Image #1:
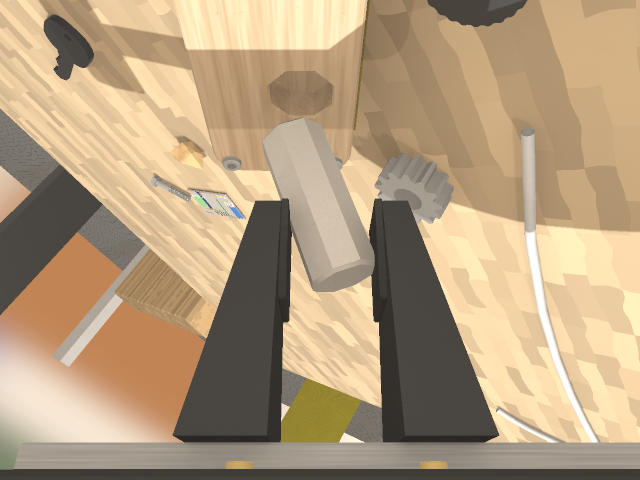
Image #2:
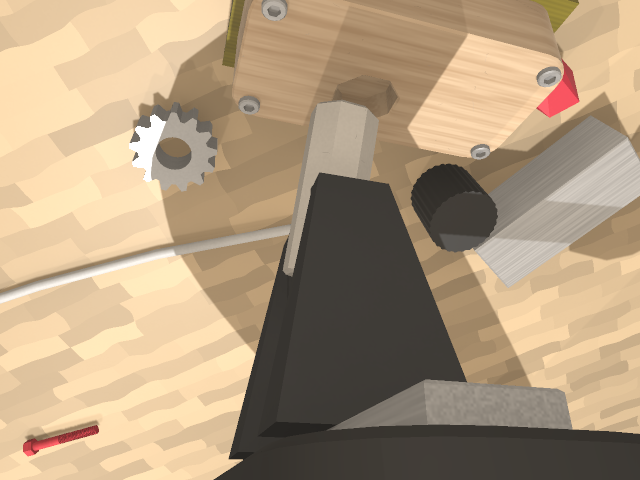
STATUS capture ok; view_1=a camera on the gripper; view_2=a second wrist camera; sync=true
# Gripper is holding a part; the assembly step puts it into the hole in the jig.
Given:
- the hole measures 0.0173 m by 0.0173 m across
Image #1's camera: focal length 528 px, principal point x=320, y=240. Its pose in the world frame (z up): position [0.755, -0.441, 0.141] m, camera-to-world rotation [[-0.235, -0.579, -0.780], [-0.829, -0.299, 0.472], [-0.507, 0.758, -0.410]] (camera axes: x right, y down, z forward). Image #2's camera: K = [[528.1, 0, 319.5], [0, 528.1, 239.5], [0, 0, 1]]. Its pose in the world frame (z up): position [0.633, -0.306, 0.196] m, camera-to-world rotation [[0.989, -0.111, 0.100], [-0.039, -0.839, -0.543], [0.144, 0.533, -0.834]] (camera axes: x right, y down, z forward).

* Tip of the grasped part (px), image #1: x=291, y=136
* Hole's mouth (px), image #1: x=301, y=95
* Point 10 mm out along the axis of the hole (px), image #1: x=300, y=123
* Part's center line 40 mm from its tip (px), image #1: x=339, y=262
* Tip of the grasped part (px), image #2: x=345, y=113
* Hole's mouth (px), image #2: x=364, y=101
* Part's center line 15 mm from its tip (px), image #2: x=336, y=167
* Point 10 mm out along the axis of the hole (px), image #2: x=365, y=128
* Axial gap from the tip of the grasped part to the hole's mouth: 9 mm
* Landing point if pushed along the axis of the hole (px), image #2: x=344, y=89
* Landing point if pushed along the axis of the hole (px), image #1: x=291, y=112
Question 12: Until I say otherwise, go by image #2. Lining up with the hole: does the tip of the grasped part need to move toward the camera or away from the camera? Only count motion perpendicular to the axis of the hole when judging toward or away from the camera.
Away
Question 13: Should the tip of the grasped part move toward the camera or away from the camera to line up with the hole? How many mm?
Away, 5 mm
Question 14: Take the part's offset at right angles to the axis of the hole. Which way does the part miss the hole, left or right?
left
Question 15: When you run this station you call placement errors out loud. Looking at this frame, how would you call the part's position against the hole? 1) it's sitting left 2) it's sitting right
1
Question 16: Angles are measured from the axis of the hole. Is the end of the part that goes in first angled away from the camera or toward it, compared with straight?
toward
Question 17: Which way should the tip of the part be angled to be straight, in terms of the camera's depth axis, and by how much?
Away from the camera, 16°
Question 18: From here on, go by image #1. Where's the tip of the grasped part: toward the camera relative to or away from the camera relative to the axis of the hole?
Away
